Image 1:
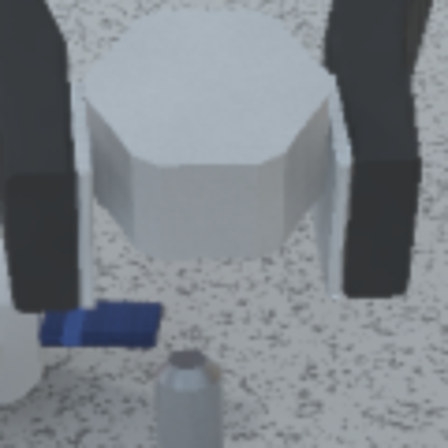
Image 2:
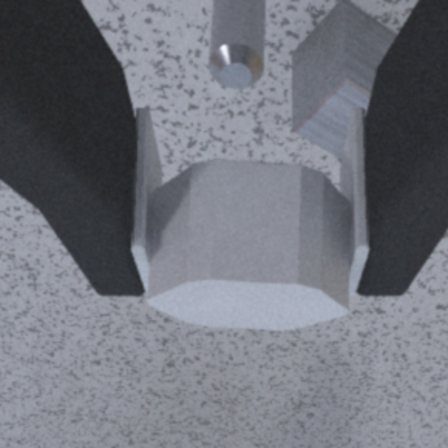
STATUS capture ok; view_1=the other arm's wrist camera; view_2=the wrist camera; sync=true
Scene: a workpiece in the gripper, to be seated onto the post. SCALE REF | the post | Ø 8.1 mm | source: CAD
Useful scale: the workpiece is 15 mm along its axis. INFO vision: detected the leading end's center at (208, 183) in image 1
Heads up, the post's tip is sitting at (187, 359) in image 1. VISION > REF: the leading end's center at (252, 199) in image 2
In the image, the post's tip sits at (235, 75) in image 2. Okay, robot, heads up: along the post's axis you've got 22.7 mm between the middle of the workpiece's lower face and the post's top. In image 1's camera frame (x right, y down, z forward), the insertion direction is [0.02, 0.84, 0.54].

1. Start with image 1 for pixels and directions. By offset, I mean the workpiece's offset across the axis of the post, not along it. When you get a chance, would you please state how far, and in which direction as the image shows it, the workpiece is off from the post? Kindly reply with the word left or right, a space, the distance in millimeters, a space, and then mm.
right 3 mm
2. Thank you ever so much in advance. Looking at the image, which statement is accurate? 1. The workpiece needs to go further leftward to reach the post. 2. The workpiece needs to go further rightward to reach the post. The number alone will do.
1
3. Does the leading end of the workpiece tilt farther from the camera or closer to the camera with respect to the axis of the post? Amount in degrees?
farther, 19°
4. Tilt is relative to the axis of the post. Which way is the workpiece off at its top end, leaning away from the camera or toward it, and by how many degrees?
Toward the camera, 19°
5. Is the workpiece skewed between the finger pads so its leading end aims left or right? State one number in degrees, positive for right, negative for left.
2
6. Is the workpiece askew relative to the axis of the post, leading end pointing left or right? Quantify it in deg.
left, 1°
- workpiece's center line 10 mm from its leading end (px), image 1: (207, 117)
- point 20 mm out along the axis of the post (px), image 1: (182, 206)
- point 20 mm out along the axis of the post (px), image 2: (230, 182)
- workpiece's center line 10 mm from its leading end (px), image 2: (249, 272)
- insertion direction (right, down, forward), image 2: [0.02, -0.90, 0.44]
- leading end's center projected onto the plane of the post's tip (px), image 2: (256, 76)
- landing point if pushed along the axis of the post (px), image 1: (212, 357)
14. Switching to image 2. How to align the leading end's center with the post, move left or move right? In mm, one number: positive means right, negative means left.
-3
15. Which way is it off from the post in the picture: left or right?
Right
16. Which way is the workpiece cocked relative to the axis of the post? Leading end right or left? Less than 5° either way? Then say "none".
none
